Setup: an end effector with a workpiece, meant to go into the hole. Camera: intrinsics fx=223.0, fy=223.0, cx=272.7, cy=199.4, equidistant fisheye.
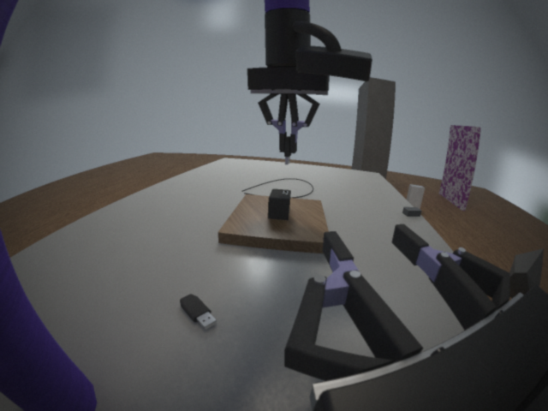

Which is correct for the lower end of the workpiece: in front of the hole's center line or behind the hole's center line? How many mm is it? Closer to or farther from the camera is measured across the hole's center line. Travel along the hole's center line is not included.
Hard to tell from this view: somewhere between 16.0 mm in front and 5.0 mm behind. A closer look or another angle would help.
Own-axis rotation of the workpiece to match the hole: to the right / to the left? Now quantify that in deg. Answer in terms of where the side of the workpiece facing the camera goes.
Can't tell exactly from this view: somewhere between 5.0 deg left and 51.0 deg right. I'd look again from closer, or from another side.
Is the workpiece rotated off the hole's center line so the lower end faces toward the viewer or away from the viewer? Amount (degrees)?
Unclear from this view: probably between 23.0 deg toward and 7.0 deg away. A closer look or another angle would help.
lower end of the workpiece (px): [287, 163]
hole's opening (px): [285, 192]
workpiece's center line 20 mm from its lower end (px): [288, 150]
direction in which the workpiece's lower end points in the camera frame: [-0.04, 0.92, 0.39]
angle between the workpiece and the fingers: 8.5 deg
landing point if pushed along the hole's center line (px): [285, 193]
